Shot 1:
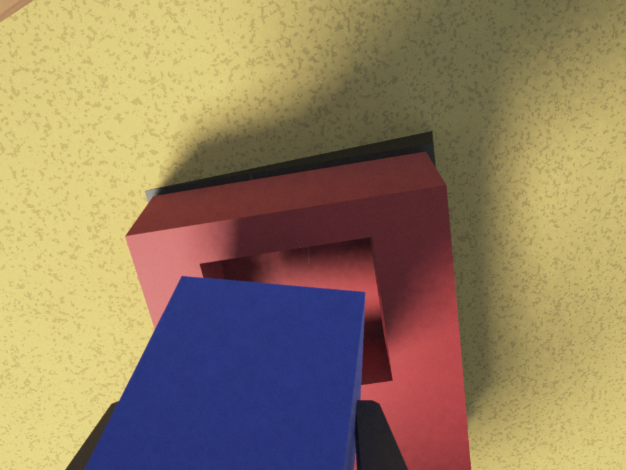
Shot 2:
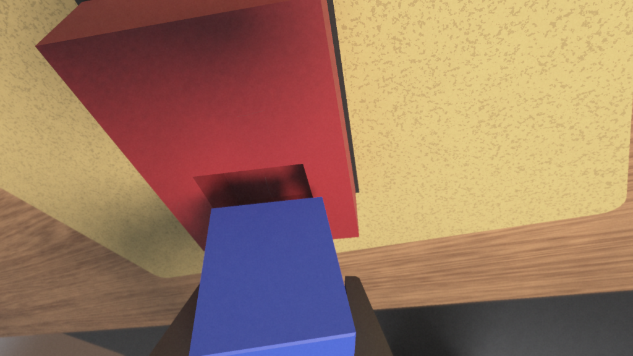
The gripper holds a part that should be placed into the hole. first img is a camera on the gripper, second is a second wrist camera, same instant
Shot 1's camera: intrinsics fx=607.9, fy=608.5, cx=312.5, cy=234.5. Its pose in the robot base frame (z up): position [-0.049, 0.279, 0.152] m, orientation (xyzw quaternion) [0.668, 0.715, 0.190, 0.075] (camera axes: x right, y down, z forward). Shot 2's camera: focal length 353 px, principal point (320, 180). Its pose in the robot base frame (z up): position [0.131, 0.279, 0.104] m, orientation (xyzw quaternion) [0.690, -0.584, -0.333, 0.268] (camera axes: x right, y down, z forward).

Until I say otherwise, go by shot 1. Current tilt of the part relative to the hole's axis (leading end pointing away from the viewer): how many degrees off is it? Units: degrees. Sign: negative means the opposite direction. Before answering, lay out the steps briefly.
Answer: Leading end at (277, 347)
20 mm back along its center line: (255, 427)
If it were straight, that would be at (270, 411)
The difference has a component of 20.3 px away from the viewer
At about 4.42 px/mm, that's 20.3 / 4.42 = 4.6 mm
Its rear end leans asin(4.6 / 20) = 13° that way, so its leading end points toward the viewer
Answer: -13

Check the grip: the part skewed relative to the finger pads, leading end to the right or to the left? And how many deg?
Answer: Right, 9 degrees

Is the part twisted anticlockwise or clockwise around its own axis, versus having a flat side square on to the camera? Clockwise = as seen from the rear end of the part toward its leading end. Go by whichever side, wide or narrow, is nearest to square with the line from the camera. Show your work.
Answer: Across its leading end, its midline runs from (196, 339) to (360, 355)
Square to the camera, that would run from (196, 325) to (357, 368)
So it's rolled about 13° anticlockwise
Answer: Anticlockwise

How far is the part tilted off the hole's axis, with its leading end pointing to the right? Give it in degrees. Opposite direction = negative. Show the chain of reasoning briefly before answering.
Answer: Leading end at (277, 347)
20 mm back along its center line: (255, 427)
If it were straight, that would be at (270, 411)
The difference has a component of 14.8 px to the left
At about 5.56 px/mm, that's 14.8 / 5.56 = 2.7 mm
Its rear end leans asin(2.7 / 20) = 8° that way, so its leading end points to the right
Answer: 8

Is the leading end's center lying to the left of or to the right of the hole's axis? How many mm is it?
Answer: Left, 4.8 mm

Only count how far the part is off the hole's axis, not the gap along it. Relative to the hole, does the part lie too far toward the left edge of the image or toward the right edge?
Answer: It lies too far toward the left edge.

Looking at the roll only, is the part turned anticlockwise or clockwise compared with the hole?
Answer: Clockwise

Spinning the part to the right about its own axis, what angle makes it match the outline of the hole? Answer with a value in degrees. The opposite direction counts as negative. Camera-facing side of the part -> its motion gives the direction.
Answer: -10

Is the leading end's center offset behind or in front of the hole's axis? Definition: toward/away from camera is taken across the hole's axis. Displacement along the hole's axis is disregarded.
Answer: In front

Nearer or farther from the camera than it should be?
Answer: nearer
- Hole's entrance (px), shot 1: (300, 324)
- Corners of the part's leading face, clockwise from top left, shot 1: (185, 276), (362, 291), (357, 409), (206, 392)
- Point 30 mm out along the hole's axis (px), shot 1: (297, 411)
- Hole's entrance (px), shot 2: (263, 204)
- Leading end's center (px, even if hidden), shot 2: (273, 240)
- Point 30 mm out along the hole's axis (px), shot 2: (253, 280)
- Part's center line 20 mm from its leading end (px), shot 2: (275, 286)
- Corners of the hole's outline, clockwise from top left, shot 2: (192, 176), (303, 163), (322, 228), (232, 236)
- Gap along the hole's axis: 13.6 mm
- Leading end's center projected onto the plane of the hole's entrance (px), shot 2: (276, 209)
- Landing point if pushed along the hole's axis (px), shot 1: (280, 313)

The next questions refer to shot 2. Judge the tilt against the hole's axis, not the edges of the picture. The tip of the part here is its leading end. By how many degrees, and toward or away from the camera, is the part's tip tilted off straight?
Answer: 14 degrees, away from the camera.

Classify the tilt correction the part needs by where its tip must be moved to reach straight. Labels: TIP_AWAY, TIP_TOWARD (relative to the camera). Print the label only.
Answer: TIP_TOWARD

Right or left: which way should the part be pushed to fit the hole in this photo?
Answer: It should be pushed to the left.

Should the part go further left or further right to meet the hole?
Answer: left
